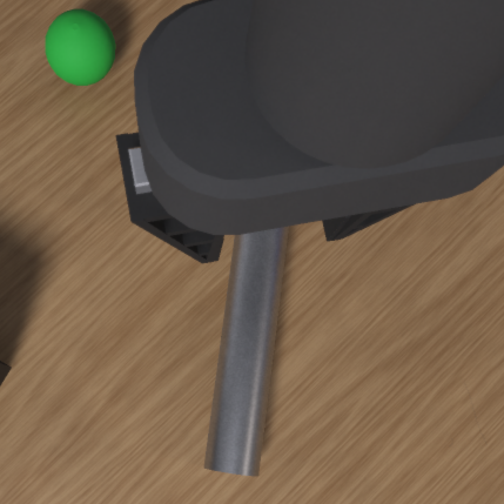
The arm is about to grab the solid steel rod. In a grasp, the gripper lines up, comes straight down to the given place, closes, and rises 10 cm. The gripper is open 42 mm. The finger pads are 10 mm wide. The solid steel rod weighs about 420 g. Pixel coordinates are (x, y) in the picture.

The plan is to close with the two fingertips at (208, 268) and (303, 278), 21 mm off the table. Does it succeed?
No
